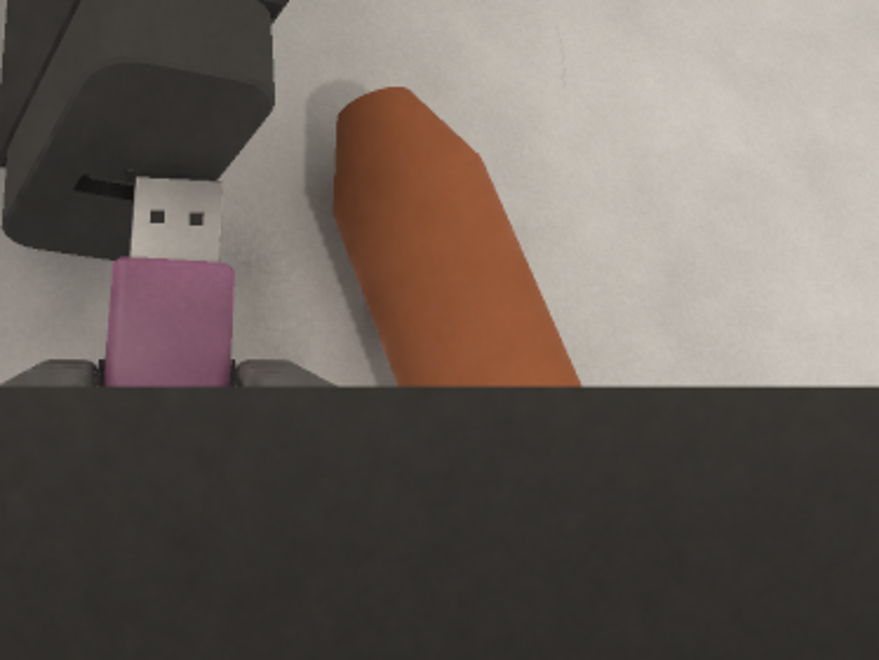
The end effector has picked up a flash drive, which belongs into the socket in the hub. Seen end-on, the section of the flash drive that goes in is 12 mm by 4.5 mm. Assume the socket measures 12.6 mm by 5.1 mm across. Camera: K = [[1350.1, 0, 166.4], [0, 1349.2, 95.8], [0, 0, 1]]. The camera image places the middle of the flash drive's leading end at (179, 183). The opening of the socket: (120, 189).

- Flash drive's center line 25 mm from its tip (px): (168, 364)
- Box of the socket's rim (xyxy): [72, 174, 168, 204]
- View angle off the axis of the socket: 62 degrees
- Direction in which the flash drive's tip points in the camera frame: [0.06, -0.92, 0.38]
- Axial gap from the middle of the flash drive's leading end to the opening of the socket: 1.2 mm
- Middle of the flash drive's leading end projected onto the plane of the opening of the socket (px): (179, 175)
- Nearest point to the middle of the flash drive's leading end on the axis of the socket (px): (119, 197)
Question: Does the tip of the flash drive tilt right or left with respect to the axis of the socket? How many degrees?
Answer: Right, 3 degrees
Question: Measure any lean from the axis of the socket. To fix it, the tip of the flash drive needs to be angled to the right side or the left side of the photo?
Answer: It needs to be angled to the left side.
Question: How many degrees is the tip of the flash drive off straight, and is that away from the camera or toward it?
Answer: 10°, toward the camera
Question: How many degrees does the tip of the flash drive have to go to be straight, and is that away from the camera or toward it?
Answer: 10°, away from the camera
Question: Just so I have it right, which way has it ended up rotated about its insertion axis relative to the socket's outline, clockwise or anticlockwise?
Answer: Anticlockwise
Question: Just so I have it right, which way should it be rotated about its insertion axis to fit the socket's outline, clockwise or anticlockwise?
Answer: Clockwise
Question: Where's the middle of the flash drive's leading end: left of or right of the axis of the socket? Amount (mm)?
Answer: Right, 8.2 mm
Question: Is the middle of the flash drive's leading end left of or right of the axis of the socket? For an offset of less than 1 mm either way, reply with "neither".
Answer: Right
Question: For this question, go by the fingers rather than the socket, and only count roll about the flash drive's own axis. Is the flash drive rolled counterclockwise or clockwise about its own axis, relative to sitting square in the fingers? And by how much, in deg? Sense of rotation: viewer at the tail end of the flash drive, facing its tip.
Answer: 0 degrees
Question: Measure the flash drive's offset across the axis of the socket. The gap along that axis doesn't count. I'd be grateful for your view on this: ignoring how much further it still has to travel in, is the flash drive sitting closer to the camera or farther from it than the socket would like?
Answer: closer
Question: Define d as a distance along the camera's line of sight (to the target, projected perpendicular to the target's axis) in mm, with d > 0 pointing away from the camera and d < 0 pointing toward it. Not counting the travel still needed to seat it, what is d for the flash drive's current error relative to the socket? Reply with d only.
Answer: -4.3
